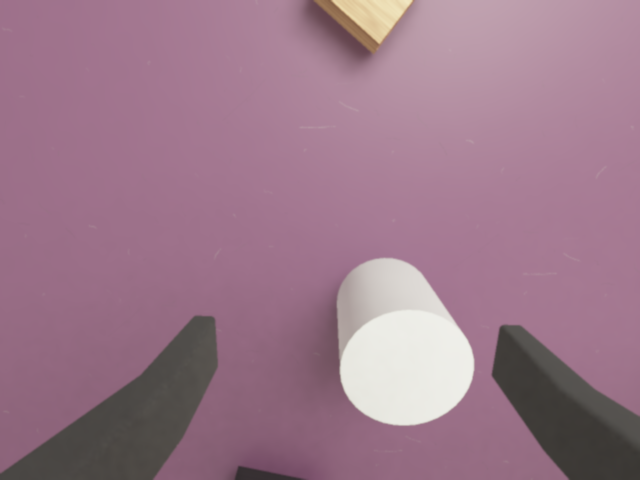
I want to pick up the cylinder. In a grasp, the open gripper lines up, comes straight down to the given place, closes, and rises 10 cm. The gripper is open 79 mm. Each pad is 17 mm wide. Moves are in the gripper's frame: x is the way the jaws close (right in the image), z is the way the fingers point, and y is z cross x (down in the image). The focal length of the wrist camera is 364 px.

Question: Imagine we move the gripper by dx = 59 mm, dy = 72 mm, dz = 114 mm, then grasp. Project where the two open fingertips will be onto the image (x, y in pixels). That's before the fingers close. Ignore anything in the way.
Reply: (368, 349) and (493, 353)

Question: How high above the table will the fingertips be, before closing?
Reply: 39 mm

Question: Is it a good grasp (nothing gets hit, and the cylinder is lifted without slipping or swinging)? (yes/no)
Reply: no
